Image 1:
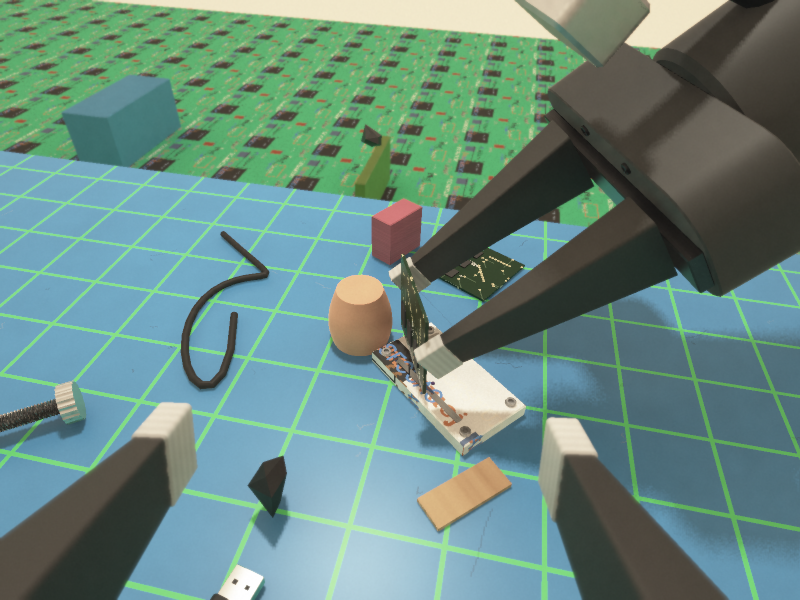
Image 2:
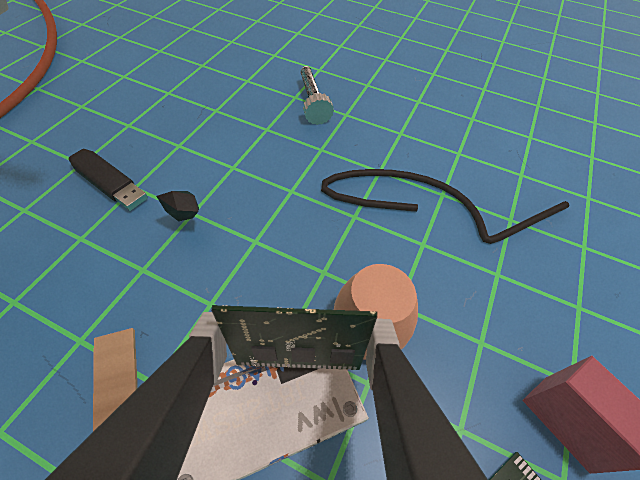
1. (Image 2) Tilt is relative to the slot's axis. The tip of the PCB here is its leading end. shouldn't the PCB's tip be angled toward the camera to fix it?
no
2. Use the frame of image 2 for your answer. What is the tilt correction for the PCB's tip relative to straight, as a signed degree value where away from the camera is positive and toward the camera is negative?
+3°
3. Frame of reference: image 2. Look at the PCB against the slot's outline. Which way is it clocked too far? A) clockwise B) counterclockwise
A
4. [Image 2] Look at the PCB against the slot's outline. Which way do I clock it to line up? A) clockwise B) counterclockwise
B
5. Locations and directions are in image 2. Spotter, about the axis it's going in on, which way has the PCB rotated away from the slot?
Clockwise
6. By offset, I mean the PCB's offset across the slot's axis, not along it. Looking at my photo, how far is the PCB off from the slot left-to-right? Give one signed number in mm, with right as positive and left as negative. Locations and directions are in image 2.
+18.5 mm
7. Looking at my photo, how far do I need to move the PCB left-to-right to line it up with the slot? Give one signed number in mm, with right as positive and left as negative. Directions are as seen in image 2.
-18.5 mm
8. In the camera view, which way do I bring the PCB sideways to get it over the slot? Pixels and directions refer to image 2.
To the left
